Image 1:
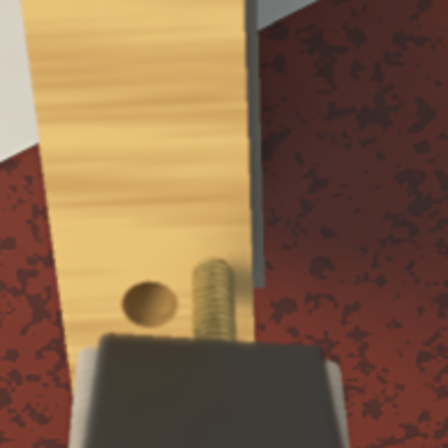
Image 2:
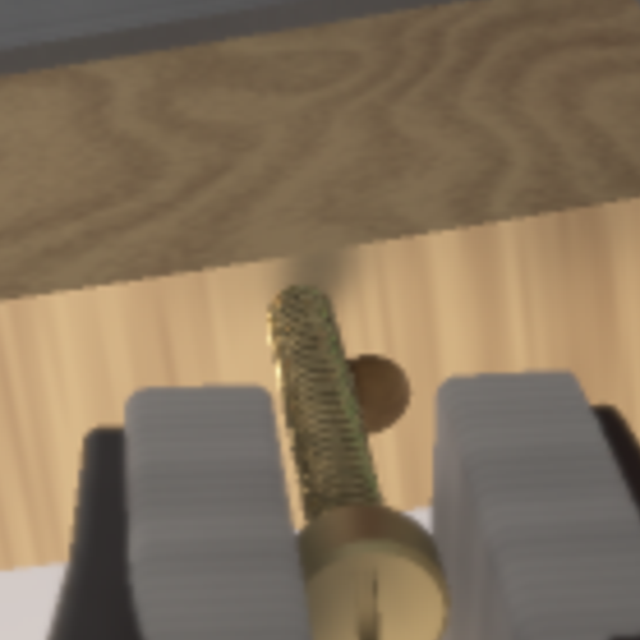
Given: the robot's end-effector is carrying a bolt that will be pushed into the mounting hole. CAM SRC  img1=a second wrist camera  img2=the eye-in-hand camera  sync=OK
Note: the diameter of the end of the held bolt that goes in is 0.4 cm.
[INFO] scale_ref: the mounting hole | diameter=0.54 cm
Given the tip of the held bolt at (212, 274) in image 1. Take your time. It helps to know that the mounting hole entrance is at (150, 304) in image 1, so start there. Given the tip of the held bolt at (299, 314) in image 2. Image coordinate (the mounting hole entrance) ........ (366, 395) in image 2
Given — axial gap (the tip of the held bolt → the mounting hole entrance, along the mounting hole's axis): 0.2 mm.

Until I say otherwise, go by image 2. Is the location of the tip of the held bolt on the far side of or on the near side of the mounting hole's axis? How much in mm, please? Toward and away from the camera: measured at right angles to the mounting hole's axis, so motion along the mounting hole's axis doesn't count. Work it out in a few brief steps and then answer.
Image 2: tip at (299, 314), mounting hole at (366, 395)
Image 1: tip at (212, 274), mounting hole at (150, 304)
Let g be the gap along the axis, d the offset away from image 2's camera, and s the offset to the right in image 2
s ≈ -2.7 mm
In image 2 it looks -5.5 mm out along the axis: 0.46 g + 0.89 d + 0.02 s = -5.5
In image 1 it looks 5.6 mm across the axis (right is positive): -0.98 d + 0.19 s = 5.6
Solving: g = 0.2 mm, d = -6.2 mm
Answer: 6.2 mm to the near side
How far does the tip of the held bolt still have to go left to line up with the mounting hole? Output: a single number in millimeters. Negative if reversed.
-2.7
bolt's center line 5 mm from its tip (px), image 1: (213, 306)
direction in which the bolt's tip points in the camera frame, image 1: [-0.01, -0.67, 0.74]
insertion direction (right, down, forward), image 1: [-0.01, -0.66, 0.75]
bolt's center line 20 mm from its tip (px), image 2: (337, 480)
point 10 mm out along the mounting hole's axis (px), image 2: (386, 476)
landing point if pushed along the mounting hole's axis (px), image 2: (299, 313)
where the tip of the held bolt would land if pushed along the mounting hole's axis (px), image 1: (212, 273)
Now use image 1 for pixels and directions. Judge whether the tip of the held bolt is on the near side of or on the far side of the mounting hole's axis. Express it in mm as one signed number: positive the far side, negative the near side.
-3.6
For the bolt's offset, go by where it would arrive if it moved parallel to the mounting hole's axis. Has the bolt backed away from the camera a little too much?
No
